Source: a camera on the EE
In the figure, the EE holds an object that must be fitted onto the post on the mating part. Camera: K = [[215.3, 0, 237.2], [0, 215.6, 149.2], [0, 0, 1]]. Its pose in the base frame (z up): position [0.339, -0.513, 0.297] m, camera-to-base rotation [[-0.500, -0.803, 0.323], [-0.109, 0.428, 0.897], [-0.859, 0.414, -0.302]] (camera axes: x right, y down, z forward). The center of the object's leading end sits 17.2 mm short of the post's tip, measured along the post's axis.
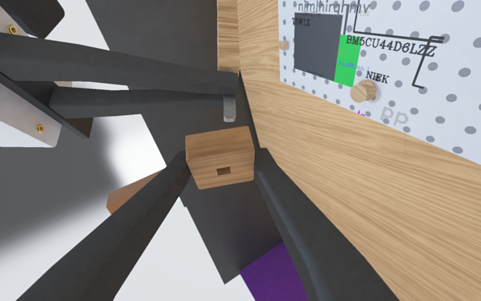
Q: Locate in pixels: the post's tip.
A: (229, 120)
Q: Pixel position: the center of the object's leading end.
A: (220, 148)
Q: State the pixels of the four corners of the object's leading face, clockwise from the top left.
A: (184, 135), (248, 125), (248, 159), (197, 168)
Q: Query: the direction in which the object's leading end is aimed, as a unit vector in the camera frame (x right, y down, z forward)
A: [-0.17, -0.80, 0.57]
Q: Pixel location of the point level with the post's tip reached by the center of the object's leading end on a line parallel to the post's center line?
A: (220, 121)
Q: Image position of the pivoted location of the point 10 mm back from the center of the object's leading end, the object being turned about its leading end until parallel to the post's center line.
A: (220, 165)
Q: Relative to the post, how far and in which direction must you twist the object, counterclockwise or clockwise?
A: Twist it 7.4° clockwise.
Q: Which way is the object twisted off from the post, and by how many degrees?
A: Counterclockwise, 7.4°
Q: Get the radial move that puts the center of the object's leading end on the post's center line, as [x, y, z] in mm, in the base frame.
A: [-2.8, -2.1, -4.9]
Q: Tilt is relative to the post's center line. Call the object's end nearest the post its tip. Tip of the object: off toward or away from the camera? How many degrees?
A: Away, 16.6°
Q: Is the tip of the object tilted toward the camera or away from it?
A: away
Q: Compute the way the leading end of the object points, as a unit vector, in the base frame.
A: [0.91, 0.19, -0.36]
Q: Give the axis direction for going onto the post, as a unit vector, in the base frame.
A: [0.88, -0.10, -0.46]
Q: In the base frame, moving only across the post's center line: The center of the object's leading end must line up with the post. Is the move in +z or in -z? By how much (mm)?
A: -z, 4.9 mm
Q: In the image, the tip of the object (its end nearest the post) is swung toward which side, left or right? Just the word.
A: left
